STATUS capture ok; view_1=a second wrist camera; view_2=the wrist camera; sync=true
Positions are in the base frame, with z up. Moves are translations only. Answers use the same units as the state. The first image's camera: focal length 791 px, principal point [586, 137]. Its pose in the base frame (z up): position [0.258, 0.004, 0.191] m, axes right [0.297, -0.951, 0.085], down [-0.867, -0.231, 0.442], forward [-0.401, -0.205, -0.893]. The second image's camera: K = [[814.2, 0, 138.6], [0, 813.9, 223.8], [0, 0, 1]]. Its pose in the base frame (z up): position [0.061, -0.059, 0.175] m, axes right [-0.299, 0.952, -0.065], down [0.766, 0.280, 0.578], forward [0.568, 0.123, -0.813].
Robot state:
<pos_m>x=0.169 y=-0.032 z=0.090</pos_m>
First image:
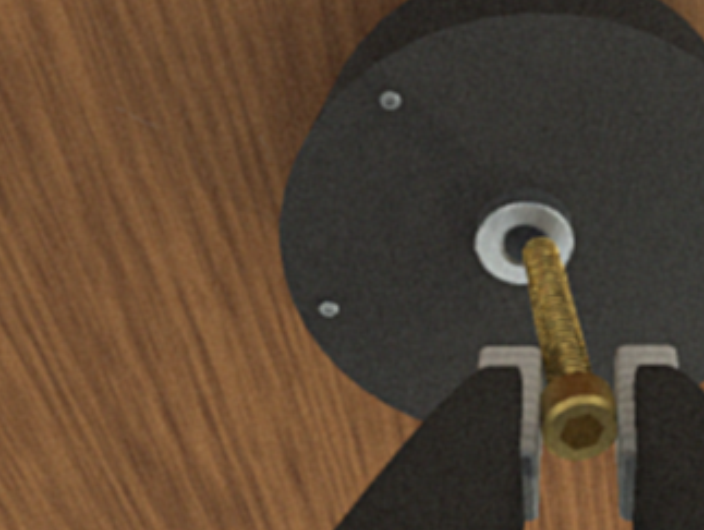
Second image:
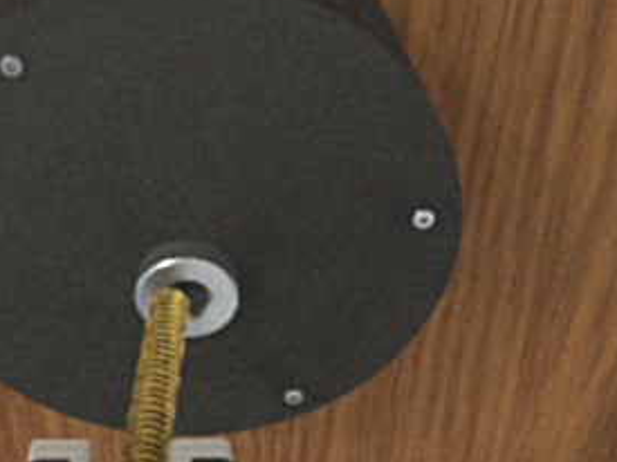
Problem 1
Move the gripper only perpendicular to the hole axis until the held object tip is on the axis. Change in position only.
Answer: x=0.000 y=0.003 z=0.000
